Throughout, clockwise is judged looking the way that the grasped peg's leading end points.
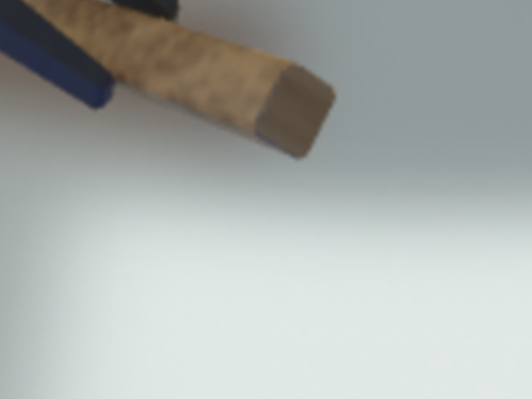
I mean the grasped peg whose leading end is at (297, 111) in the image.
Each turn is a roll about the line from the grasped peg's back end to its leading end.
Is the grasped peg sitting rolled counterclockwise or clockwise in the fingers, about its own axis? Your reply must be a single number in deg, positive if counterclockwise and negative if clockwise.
-18
